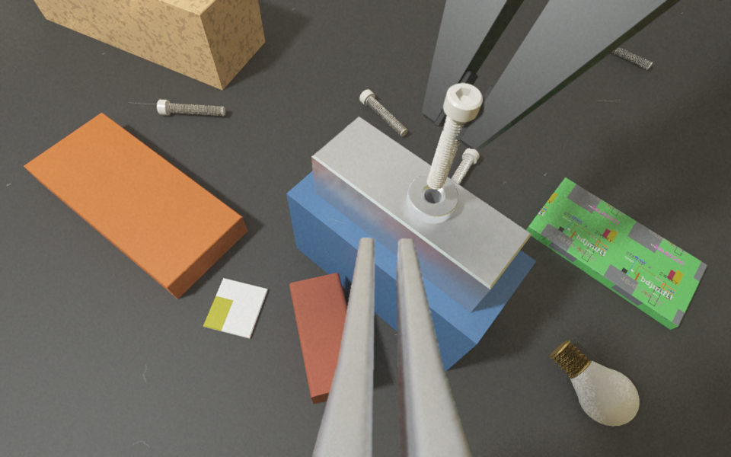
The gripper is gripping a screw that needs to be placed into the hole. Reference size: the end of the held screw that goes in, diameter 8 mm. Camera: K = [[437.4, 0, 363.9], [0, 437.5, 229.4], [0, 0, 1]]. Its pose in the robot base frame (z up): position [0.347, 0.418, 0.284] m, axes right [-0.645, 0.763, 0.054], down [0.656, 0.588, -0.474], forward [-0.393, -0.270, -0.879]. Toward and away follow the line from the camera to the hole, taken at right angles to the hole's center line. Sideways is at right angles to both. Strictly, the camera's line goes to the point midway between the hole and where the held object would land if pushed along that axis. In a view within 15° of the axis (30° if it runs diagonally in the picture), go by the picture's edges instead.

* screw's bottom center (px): (435, 182)
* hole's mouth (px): (433, 194)
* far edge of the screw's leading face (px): (437, 176)
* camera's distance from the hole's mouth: 21.0 cm
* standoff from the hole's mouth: 12.3 mm
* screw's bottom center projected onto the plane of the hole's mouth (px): (430, 197)

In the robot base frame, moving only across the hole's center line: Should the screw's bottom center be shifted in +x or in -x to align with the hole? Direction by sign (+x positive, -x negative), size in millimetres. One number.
-2.6

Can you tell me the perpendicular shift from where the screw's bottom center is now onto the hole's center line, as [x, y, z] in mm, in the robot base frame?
[-2.6, 0.0, 0.0]

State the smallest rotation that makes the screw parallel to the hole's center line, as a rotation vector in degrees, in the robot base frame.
[0, 0, 0]

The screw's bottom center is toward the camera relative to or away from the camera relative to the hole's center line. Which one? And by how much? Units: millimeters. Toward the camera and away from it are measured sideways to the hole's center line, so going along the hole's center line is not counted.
2.4 mm toward

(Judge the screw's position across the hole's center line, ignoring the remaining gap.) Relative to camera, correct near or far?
Far

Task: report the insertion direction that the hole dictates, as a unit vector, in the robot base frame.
[0.00, 0.00, -1.00]
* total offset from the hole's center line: 2.6 mm
